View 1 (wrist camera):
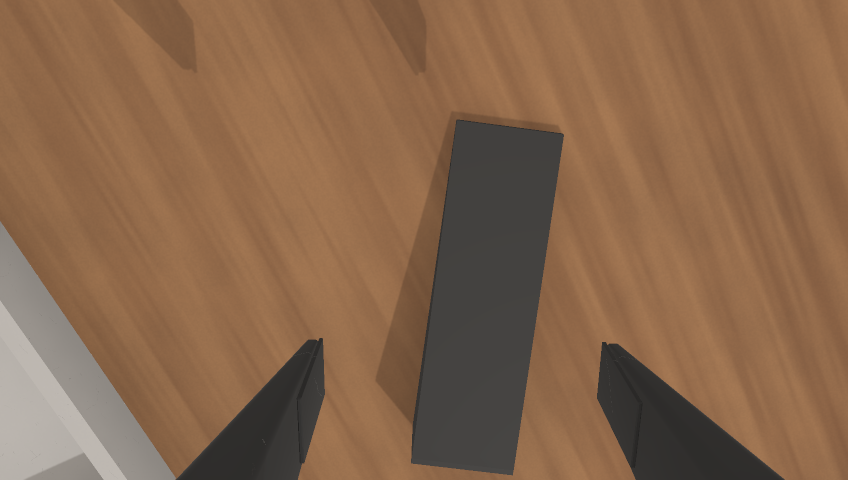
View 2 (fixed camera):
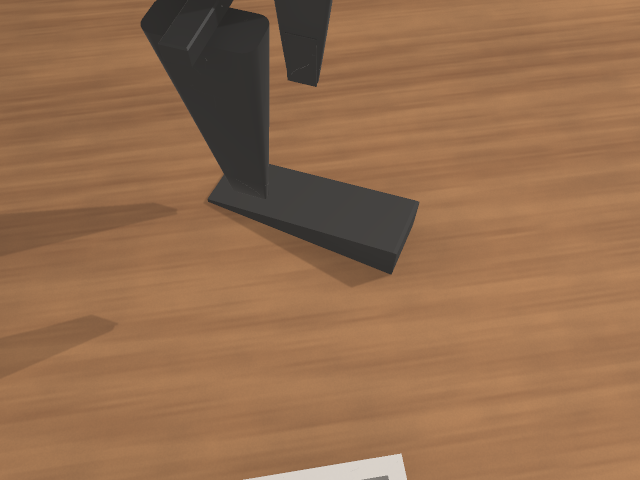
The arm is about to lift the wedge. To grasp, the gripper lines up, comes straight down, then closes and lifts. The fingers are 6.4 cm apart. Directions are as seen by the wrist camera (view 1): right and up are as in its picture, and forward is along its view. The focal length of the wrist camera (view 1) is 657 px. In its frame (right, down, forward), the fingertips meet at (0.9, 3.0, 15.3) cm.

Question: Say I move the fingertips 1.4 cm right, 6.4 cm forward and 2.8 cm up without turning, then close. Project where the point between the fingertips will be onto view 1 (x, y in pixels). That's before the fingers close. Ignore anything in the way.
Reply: (493, 244)

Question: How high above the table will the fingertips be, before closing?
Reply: 0.8 cm

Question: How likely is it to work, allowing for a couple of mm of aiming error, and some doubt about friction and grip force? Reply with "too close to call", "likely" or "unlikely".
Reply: too close to call

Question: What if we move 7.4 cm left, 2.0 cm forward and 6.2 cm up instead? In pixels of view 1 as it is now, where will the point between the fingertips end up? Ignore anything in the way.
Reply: (174, 118)

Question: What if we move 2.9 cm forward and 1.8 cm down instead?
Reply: (455, 411)
